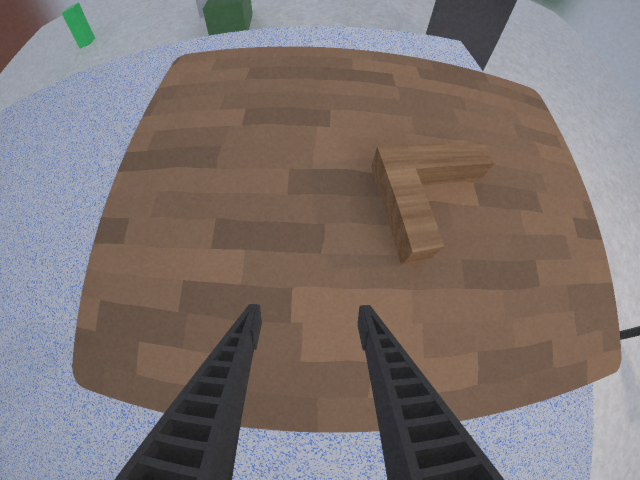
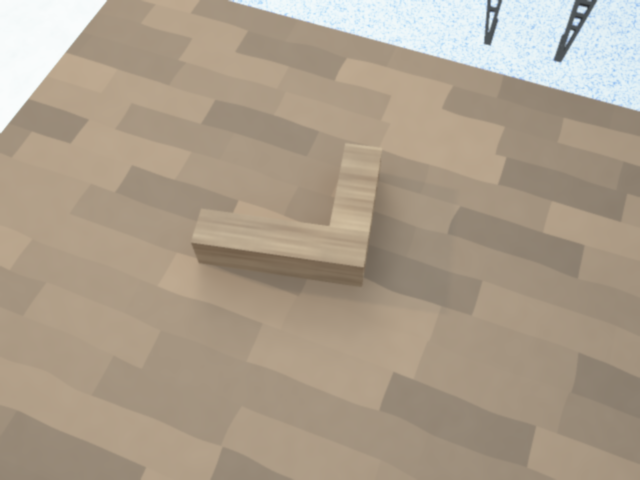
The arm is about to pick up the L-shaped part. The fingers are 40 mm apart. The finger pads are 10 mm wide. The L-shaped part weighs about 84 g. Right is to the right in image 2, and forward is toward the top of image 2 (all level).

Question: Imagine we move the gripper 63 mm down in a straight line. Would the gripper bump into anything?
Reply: No
